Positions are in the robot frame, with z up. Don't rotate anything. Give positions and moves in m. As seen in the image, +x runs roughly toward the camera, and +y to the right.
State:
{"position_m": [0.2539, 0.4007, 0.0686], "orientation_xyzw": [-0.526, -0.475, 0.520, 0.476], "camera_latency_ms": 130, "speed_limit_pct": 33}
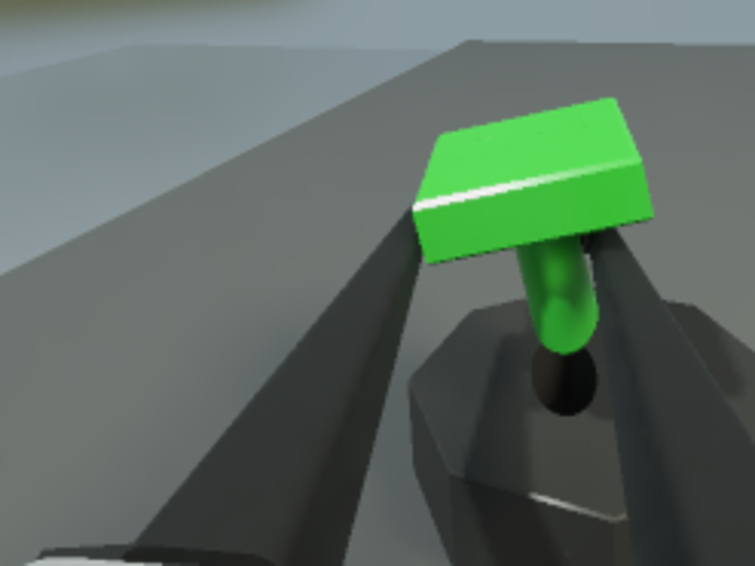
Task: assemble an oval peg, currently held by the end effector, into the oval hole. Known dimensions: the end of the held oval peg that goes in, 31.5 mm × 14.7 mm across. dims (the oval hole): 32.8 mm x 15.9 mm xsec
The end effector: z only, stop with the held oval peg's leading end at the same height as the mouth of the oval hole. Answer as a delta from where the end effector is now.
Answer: [0.0000, 0.0000, -0.0217]

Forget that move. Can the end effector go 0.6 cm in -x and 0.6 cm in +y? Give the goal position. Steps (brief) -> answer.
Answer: Now at [0.2539, 0.4007, 0.0686]
Move by [-0.0060, 0.0060, 0.0000]
x: 0.2539 - 0.0060 = 0.2479
y: 0.4007 + 0.0060 = 0.4067
z: 0.0686 + 0.0000 = 0.0686
=> [0.2479, 0.4067, 0.0686]
